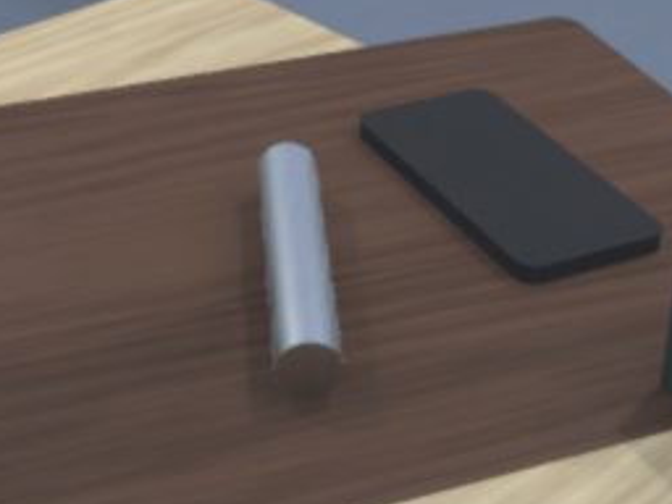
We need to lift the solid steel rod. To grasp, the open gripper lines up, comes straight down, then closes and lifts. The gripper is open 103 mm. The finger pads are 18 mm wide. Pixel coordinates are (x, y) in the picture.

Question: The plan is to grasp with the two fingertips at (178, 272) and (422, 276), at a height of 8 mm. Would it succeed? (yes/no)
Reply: yes
